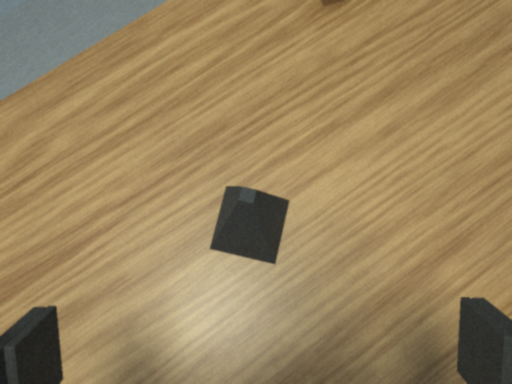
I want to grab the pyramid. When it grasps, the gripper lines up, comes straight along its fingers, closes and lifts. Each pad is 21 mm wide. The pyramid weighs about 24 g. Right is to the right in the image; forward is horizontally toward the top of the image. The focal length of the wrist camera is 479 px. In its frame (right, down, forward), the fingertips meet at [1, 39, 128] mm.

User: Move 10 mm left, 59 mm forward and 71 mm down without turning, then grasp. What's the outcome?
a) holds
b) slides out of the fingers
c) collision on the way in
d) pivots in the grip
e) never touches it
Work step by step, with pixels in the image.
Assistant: Open fingertips: [116, 198] and [355, 193]
Their height above the table: 36 mm
Way in: clear.
The fingers overlap it by 23 mm from their tips.
Width at the pads: 18 mm
Once gripped, the pads press on it about 15° from head-on.
Weight: about 24 g
Center of mass: [249, 217]
The pads can hold that.
Answer: a

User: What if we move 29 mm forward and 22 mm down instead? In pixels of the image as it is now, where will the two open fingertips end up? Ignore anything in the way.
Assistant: [96, 247] and [421, 241]

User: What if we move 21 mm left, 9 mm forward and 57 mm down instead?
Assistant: [68, 314] and [342, 308]
